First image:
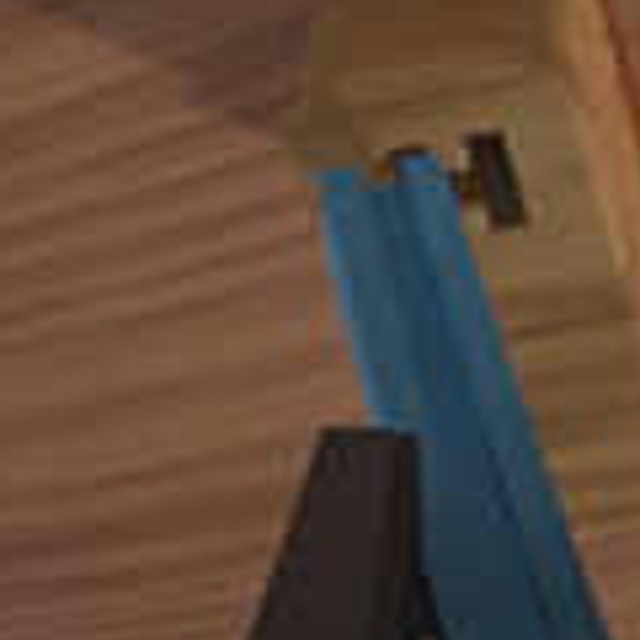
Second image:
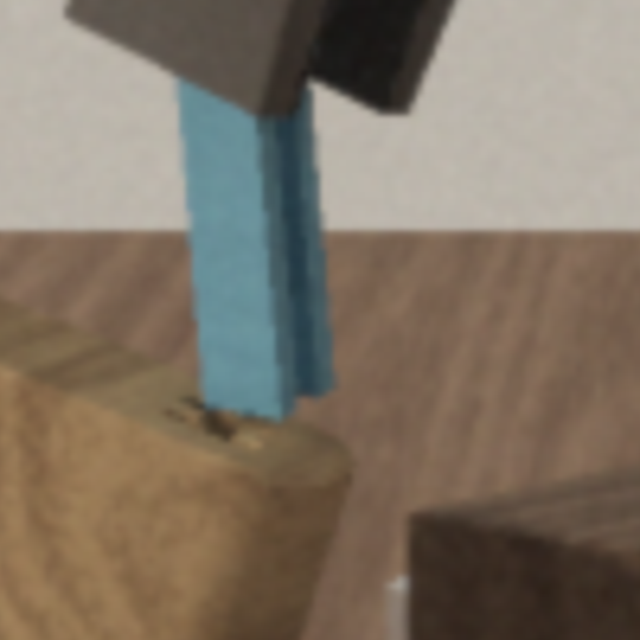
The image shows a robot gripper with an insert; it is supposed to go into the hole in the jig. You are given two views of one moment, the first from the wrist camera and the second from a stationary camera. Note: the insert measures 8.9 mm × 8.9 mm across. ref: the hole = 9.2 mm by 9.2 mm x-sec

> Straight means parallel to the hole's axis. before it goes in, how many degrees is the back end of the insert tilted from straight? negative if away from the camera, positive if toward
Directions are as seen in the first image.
-13.8°
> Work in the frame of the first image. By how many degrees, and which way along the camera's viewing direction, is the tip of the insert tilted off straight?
13.8° toward the camera
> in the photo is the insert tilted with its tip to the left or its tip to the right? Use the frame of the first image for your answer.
left
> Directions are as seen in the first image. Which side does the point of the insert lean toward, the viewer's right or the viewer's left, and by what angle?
The viewer's left, 17.0°
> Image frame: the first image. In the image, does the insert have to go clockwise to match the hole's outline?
No.
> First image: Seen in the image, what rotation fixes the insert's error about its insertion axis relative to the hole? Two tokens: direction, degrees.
anticlockwise 13.2
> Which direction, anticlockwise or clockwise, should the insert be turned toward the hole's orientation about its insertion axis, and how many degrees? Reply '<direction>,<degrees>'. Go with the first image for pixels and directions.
anticlockwise,13.2
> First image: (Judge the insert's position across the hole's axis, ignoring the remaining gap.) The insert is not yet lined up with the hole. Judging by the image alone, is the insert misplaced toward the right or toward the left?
Toward the left
